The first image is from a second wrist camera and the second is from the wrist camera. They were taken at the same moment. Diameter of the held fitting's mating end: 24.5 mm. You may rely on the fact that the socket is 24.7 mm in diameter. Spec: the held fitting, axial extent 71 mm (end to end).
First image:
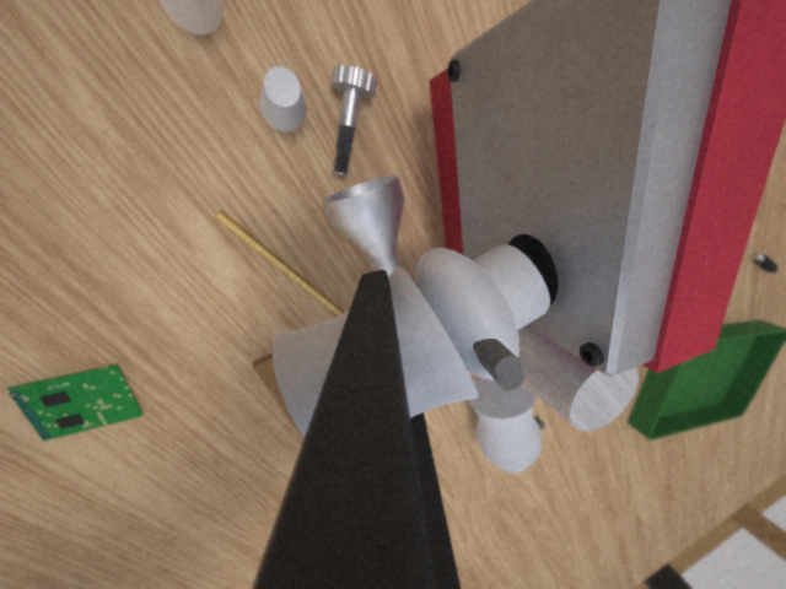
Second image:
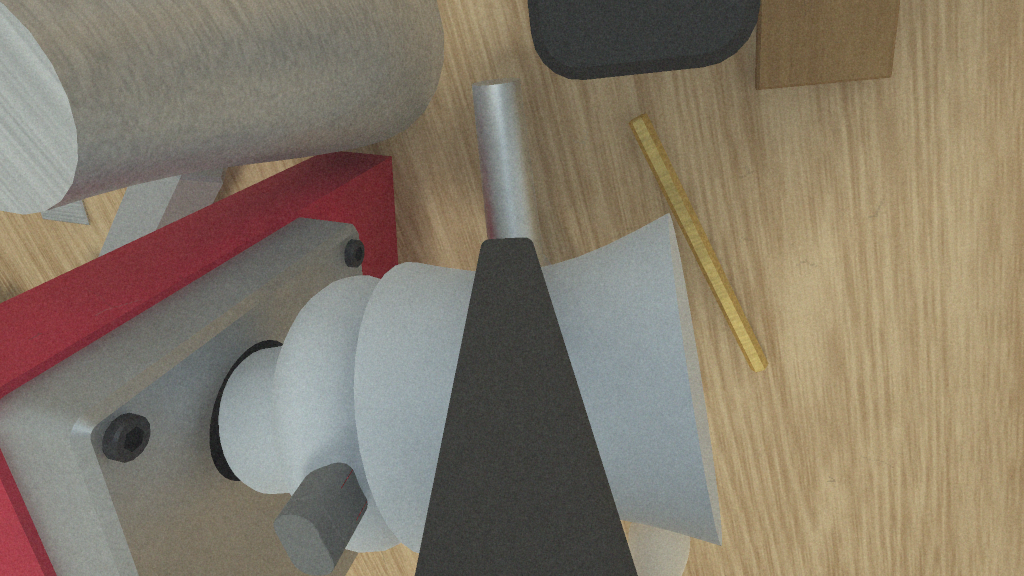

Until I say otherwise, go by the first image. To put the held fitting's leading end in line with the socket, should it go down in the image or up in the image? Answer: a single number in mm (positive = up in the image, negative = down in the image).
1.1

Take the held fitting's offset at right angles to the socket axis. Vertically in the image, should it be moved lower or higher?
Higher

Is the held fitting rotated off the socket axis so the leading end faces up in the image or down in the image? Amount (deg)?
14° up

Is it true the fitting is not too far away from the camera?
Yes

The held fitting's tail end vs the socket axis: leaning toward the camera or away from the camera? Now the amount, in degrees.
11° away

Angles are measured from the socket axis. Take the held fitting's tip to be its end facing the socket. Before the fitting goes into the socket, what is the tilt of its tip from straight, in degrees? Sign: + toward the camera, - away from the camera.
+11°
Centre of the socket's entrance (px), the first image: (528, 273)
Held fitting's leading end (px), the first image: (522, 278)
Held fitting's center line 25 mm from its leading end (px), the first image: (451, 319)
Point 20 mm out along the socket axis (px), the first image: (471, 290)
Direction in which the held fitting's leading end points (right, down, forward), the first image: [0.86, -0.50, 0.03]
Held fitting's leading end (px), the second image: (269, 419)
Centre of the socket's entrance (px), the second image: (258, 409)
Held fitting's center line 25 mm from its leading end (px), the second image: (398, 405)
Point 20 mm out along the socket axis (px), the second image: (362, 430)
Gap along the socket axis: 3.7 mm
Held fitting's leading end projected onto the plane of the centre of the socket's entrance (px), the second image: (251, 415)
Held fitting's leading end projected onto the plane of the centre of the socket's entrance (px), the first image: (532, 275)

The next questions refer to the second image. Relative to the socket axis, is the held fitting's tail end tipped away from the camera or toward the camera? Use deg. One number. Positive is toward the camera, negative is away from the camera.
10
